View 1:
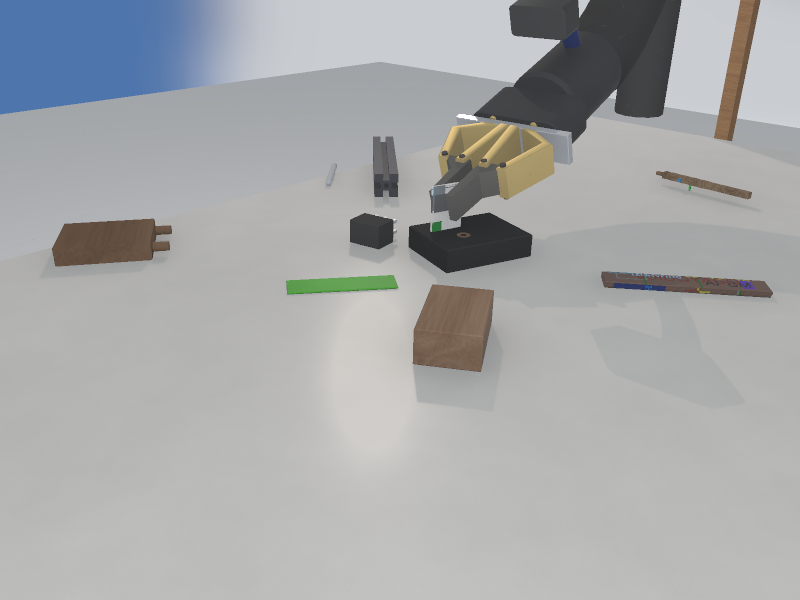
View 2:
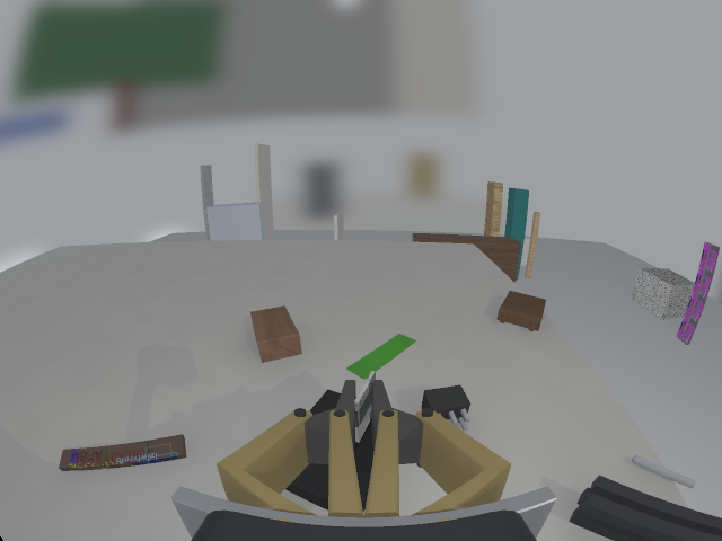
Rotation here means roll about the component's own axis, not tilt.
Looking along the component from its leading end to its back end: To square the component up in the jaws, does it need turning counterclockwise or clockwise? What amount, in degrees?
20.9° clockwise
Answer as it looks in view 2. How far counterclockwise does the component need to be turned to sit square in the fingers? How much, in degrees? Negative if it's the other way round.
20.9
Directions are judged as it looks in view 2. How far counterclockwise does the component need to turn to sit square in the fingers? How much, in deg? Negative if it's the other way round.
20.9
